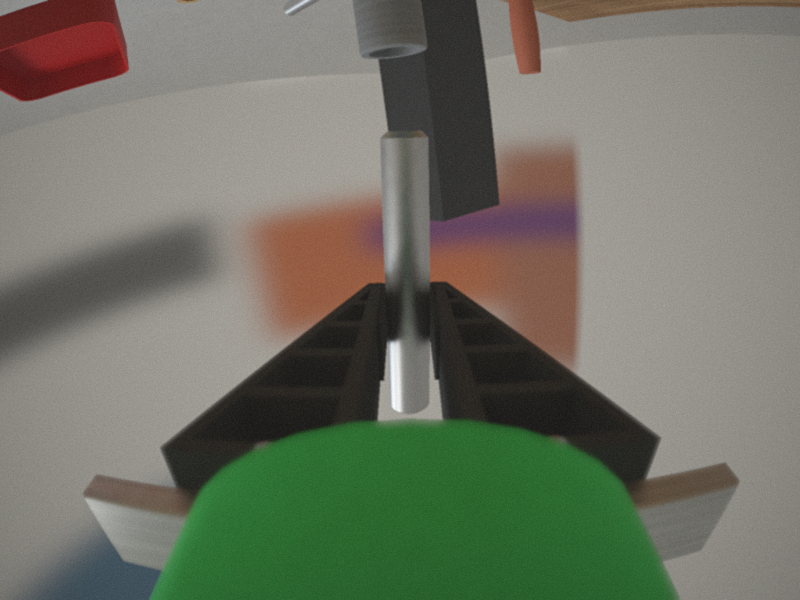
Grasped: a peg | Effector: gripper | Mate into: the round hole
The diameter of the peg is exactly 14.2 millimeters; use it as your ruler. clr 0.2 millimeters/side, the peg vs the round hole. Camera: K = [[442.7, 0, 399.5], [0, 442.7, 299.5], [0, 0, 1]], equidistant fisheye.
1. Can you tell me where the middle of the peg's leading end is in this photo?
[403, 131]
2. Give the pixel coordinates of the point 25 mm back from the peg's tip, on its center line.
[405, 213]
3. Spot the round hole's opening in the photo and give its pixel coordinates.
[393, 52]
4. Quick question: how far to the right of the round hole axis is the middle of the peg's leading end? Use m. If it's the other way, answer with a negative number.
0.000
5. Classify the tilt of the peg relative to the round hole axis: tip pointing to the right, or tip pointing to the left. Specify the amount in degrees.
right, 6°
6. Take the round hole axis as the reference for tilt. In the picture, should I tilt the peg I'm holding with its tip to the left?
Yes
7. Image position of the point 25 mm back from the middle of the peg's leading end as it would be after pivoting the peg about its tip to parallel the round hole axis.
[414, 213]
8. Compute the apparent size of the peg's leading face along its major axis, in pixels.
35 px
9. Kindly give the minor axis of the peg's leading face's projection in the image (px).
0 px
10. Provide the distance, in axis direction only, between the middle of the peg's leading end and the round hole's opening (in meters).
0.024 m
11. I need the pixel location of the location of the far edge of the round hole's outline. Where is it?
[394, 56]
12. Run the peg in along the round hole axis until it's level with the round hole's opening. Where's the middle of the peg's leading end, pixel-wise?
[393, 52]
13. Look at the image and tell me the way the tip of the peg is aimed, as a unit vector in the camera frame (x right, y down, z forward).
[-0.03, -0.93, -0.37]
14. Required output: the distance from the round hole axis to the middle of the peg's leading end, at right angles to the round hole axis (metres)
0.000 m
